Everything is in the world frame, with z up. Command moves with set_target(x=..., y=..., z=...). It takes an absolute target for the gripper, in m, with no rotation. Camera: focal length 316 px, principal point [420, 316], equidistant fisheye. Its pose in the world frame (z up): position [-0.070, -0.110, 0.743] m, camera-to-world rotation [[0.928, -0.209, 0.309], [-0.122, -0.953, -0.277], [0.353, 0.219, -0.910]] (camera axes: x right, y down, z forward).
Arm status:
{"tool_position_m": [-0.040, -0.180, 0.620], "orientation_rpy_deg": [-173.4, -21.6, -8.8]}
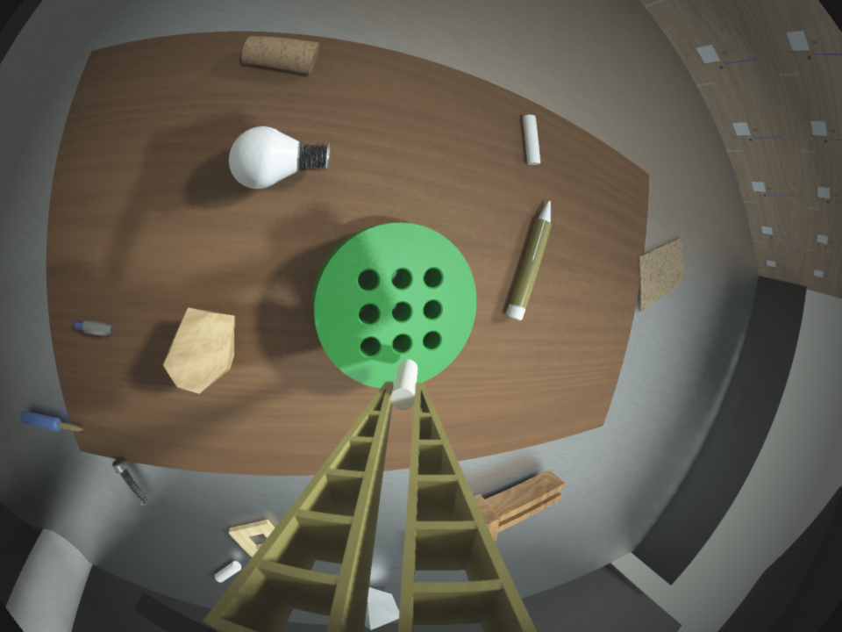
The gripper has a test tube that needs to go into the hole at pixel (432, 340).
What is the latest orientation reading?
[-173.4, -21.6, -8.8]
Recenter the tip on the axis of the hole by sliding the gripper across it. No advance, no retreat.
set_target(x=-0.019, y=-0.174, z=0.620)
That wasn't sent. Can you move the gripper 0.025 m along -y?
set_target(x=-0.040, y=-0.205, z=0.620)
